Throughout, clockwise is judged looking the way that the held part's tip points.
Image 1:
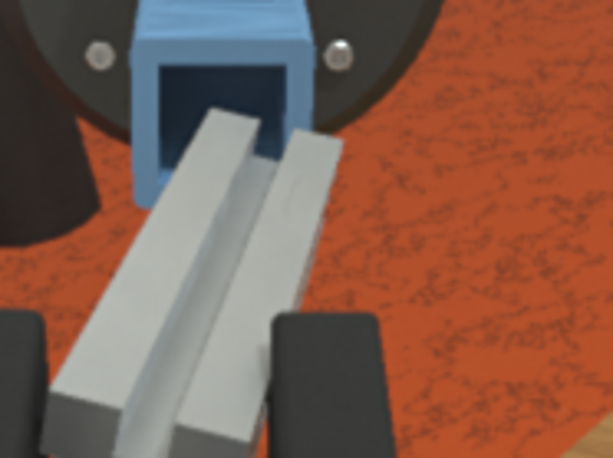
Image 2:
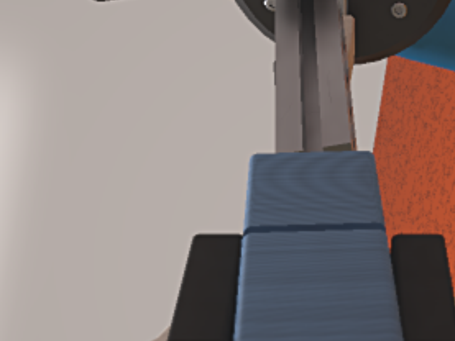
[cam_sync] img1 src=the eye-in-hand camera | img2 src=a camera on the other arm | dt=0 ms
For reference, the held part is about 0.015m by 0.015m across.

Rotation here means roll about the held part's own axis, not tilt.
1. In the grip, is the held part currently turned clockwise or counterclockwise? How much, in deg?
10 deg clockwise
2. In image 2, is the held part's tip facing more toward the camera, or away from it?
toward
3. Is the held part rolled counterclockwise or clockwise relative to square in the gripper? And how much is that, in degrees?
10 deg clockwise
